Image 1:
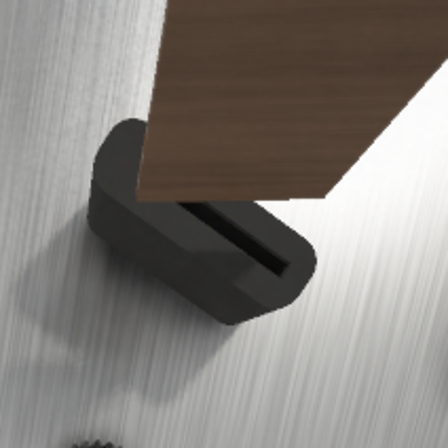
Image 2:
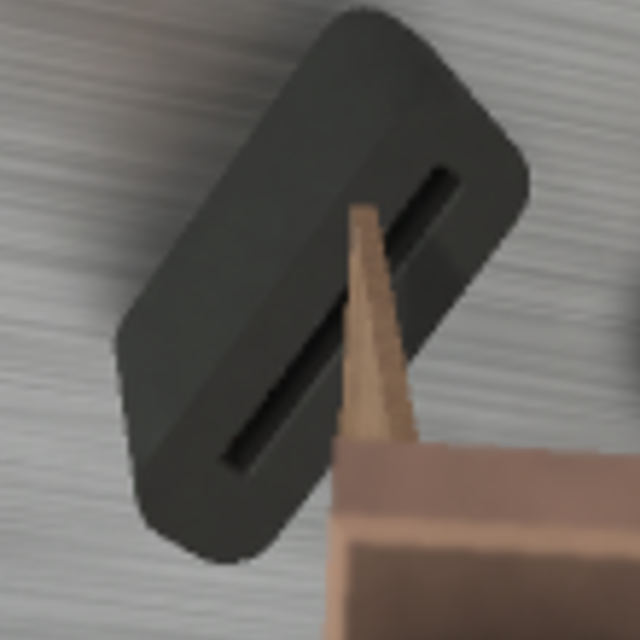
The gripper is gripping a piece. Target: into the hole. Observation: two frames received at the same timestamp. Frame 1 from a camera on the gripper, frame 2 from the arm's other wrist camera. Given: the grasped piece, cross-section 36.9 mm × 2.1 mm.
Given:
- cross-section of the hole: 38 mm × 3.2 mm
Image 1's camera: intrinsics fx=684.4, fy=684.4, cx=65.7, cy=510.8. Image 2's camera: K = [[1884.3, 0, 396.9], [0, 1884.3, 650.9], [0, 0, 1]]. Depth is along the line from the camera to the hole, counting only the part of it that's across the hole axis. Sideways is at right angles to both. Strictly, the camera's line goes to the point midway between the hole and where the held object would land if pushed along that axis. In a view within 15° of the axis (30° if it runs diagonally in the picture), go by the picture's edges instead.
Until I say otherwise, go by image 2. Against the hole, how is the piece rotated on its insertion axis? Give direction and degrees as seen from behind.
Anticlockwise 34°

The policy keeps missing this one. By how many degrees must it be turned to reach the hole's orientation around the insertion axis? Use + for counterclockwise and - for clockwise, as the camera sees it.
-34°

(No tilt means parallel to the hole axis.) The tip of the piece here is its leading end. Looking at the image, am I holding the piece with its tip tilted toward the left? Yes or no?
No

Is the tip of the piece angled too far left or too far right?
Too far right

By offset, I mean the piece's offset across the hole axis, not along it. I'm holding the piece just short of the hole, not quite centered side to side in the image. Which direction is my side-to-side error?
Leftward.

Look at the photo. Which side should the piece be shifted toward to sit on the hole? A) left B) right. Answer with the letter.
B
